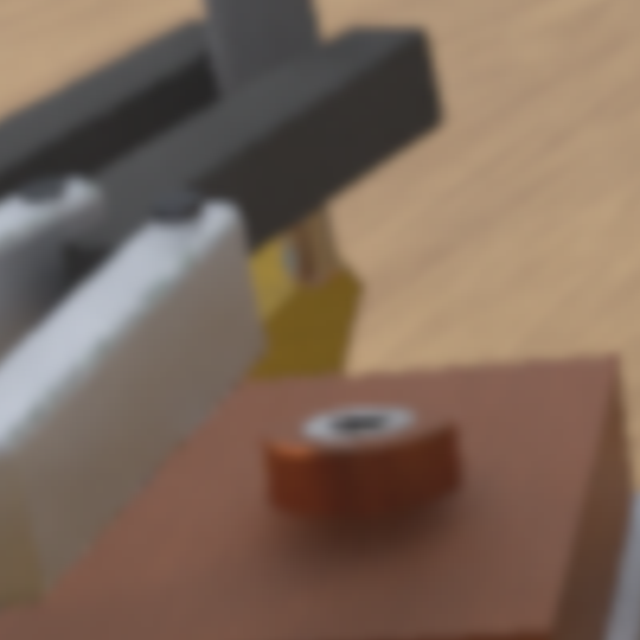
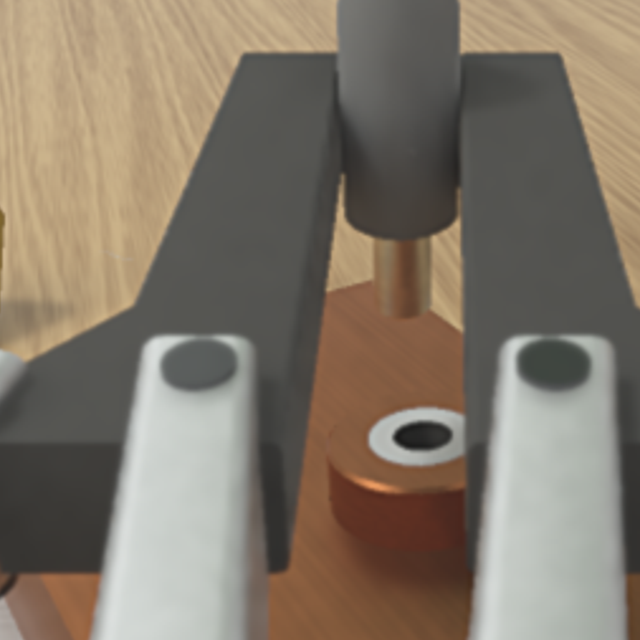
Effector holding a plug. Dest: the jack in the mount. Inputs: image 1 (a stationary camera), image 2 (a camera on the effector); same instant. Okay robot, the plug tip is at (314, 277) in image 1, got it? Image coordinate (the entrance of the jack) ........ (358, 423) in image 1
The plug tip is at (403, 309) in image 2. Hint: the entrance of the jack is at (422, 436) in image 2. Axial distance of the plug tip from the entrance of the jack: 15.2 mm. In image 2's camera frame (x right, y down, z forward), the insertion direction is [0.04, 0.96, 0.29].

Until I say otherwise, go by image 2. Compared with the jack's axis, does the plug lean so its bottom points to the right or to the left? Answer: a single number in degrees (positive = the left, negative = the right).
2

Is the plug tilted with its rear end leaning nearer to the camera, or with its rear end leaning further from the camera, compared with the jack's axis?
nearer

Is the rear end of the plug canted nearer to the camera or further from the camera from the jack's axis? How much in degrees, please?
nearer, 9 degrees

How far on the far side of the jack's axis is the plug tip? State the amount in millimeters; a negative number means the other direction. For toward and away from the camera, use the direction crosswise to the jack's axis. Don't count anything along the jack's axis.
-2.4

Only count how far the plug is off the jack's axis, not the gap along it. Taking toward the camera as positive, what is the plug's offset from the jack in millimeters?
2.4 mm
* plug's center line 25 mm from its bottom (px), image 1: (266, 36)
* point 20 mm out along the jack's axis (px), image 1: (334, 224)
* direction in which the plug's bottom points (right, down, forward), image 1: [0.21, 0.94, 0.25]
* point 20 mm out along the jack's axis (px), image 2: (414, 252)
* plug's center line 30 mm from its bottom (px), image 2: (398, 20)
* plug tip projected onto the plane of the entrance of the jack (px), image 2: (410, 449)
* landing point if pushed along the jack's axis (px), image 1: (333, 429)

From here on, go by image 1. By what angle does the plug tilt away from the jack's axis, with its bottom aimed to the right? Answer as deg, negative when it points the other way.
4

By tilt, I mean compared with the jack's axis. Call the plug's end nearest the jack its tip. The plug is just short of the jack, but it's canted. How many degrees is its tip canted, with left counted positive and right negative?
-4°
